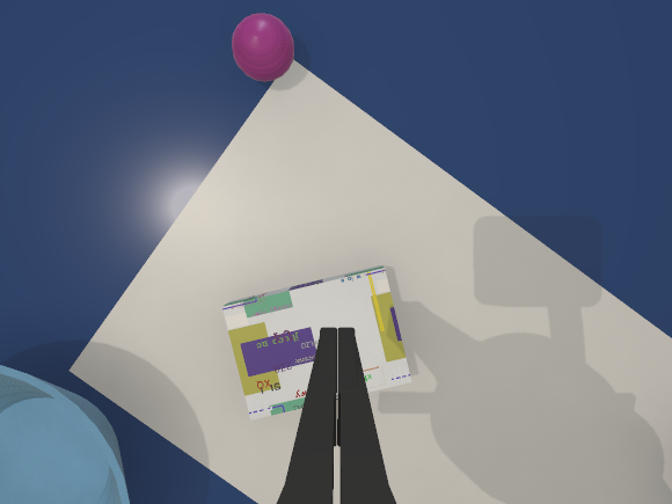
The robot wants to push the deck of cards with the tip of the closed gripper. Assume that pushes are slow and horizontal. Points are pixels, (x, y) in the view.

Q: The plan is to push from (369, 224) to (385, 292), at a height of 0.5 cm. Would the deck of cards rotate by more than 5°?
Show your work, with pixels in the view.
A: In the view, it goes mostly down.
The center of mass is at (318, 340).
The push's line passes right of the center of mass.
Pushing down, right of the center of mass, turns it clockwise.
Answer: Yes.
